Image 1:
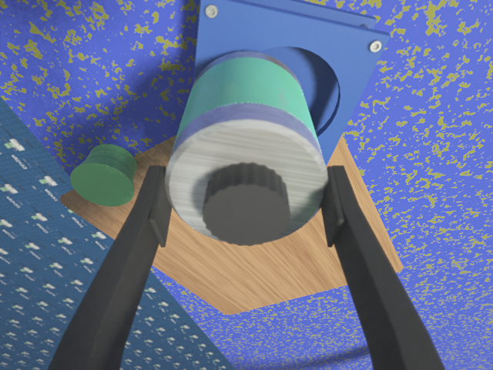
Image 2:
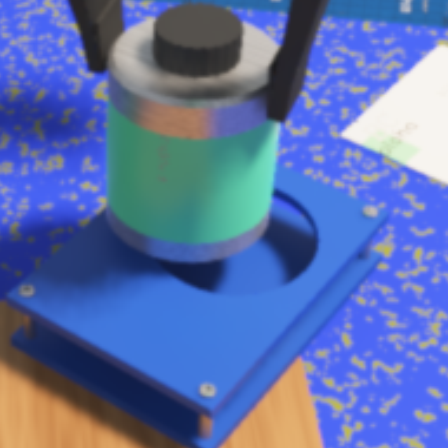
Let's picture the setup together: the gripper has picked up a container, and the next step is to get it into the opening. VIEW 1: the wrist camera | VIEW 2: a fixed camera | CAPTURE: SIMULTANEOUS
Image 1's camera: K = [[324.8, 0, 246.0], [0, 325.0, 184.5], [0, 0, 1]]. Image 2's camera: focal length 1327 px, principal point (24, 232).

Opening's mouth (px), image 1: (281, 104)
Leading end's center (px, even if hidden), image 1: (246, 108)
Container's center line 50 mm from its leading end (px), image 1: (246, 162)
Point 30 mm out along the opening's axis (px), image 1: (285, 137)
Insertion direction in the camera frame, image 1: [0.00, -0.70, 0.71]
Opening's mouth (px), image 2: (232, 234)
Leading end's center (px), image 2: (186, 213)
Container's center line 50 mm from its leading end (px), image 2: (193, 105)
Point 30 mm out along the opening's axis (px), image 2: (236, 175)
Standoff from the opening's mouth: 4 mm
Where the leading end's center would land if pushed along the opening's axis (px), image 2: (186, 220)
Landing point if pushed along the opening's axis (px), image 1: (246, 104)
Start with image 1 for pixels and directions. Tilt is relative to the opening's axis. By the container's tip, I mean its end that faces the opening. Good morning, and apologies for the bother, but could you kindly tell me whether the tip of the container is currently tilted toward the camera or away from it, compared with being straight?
Away
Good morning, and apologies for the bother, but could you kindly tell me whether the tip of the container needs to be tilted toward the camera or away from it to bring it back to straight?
Toward
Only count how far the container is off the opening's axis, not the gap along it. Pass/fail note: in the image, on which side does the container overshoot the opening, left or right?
Left
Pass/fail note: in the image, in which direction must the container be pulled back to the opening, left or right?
Right
